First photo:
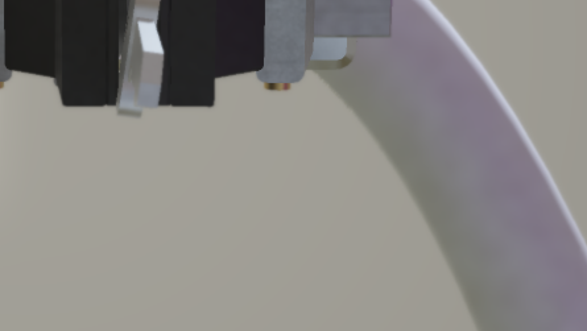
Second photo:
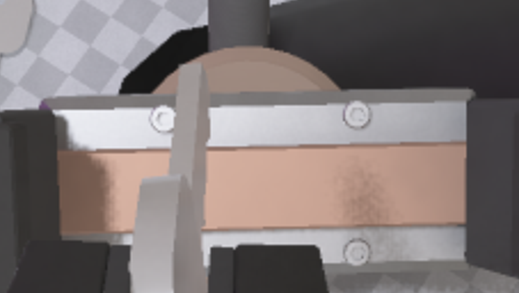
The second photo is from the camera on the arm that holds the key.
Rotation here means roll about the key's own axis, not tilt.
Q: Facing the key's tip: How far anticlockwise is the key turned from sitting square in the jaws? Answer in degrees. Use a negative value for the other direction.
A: -8
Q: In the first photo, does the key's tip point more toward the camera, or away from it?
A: Toward
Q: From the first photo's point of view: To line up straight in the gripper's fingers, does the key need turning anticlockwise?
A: Yes
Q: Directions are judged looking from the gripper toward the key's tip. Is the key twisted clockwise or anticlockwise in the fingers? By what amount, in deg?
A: 8 degrees anticlockwise
